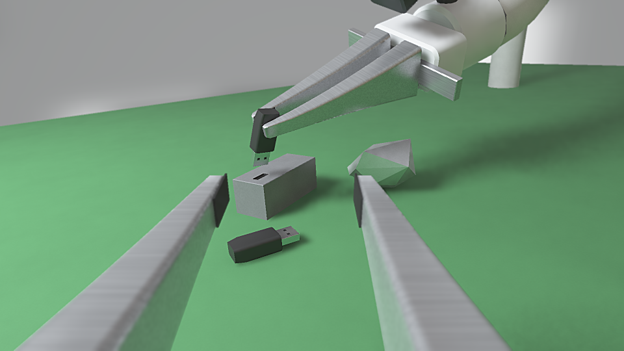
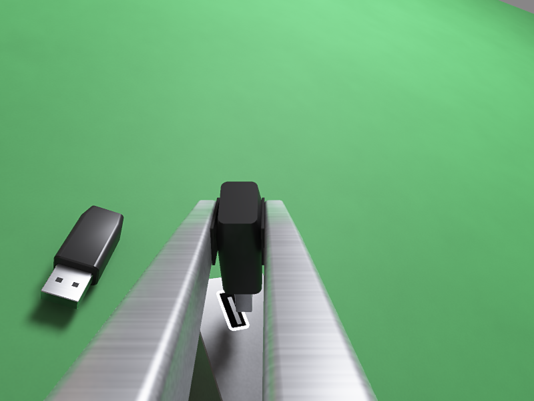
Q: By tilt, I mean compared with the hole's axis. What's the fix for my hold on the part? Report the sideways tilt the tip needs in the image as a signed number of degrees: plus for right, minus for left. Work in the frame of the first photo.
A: 14.2°
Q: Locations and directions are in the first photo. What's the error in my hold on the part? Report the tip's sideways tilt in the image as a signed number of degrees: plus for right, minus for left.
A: -14.2°
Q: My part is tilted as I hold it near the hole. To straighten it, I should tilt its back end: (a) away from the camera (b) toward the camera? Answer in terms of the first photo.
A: a
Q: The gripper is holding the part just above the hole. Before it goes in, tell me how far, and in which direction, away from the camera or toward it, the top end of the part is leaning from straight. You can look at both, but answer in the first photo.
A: 13.7 degrees, toward the camera
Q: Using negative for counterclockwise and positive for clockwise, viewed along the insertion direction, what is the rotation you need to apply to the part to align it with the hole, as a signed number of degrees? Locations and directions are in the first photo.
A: -21.7°
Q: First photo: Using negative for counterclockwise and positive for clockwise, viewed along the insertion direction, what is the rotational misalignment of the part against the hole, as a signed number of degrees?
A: +21.7°
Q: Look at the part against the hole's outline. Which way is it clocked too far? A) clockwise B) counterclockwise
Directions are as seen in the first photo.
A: A
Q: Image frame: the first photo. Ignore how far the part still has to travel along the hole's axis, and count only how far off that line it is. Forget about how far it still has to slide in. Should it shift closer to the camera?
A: Yes
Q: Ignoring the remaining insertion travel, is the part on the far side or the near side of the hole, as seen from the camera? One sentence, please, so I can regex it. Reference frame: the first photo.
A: It is on the far side.
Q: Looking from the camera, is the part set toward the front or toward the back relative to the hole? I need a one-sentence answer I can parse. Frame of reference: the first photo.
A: It is set toward the back.
